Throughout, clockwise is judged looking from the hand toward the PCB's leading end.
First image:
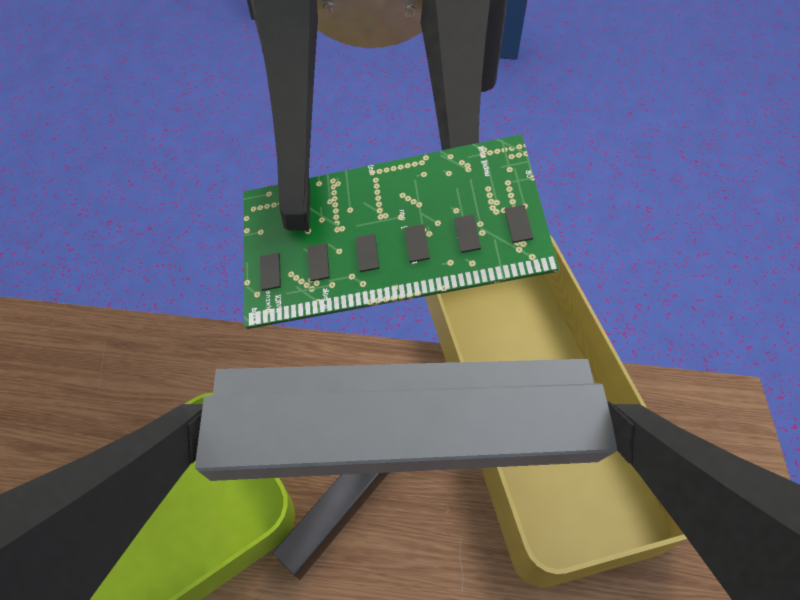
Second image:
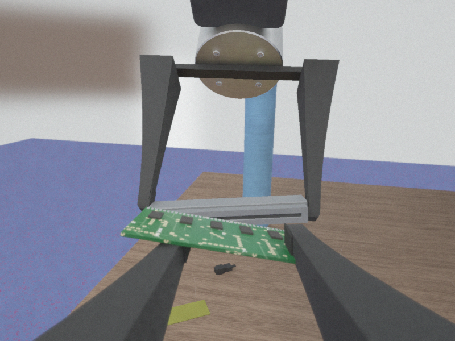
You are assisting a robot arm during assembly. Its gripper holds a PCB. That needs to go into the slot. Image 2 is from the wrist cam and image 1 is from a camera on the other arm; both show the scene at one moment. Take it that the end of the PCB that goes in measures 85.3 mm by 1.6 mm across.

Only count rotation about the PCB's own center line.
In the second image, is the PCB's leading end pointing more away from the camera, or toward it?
Away

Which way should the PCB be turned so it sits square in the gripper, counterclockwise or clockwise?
Counterclockwise
